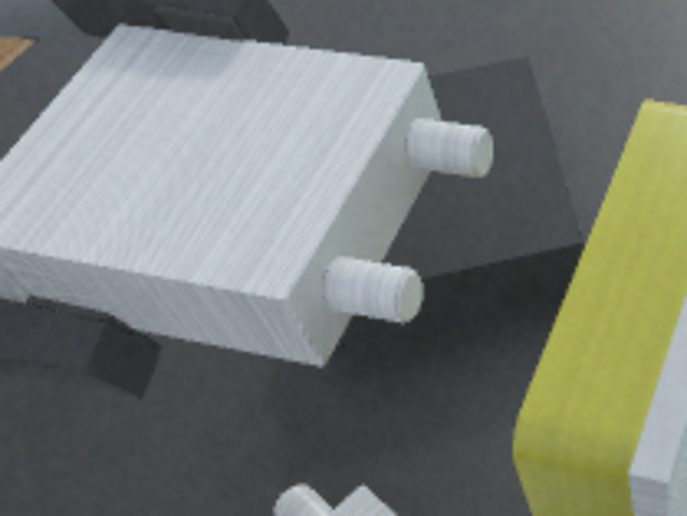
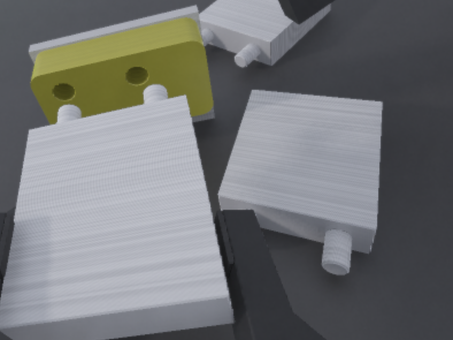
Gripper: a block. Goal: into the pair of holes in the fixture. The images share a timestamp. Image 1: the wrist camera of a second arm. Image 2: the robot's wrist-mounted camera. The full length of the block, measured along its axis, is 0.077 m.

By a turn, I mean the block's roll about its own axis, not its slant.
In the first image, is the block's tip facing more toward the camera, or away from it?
toward

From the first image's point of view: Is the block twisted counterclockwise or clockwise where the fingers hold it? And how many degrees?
16 deg clockwise

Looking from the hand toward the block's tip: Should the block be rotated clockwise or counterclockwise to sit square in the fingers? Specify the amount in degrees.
16 deg clockwise

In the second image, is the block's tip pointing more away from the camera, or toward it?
away
